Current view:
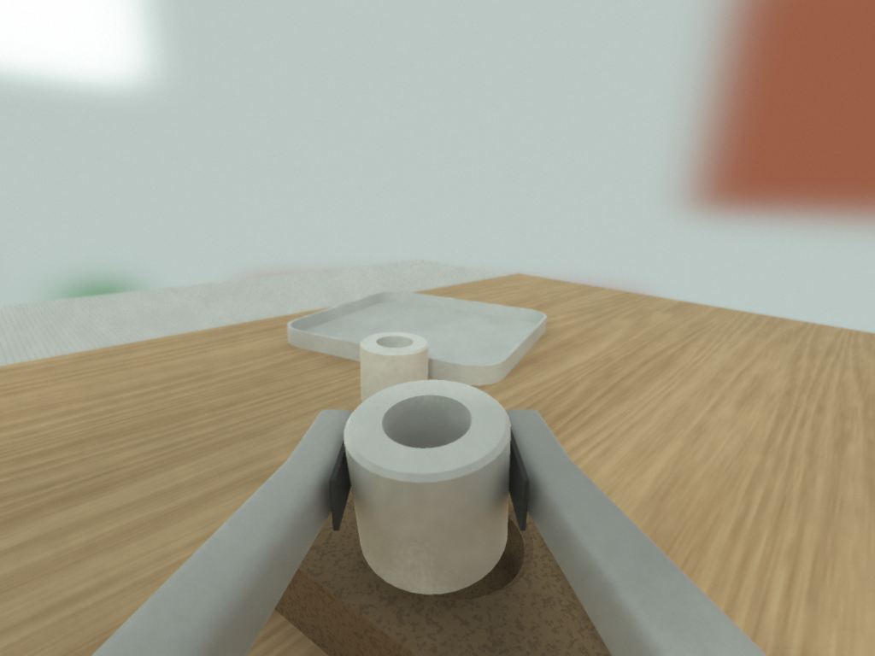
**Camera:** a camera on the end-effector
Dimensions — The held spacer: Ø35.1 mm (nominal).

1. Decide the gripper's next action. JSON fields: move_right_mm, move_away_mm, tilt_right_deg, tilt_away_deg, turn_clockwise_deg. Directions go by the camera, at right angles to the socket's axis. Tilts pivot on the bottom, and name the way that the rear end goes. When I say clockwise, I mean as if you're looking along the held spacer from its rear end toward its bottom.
{"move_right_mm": 5.5, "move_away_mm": 6.9, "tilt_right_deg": 4, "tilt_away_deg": 7, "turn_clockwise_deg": 0}
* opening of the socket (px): (455, 533)
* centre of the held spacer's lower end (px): (433, 525)
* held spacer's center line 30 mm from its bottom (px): (426, 421)
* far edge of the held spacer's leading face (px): (437, 474)
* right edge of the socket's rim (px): (524, 538)
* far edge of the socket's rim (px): (455, 489)
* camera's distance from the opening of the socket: 12.6 cm
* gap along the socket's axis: 8 mm
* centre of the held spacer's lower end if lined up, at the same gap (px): (456, 507)
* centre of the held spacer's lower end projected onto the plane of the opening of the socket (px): (432, 551)
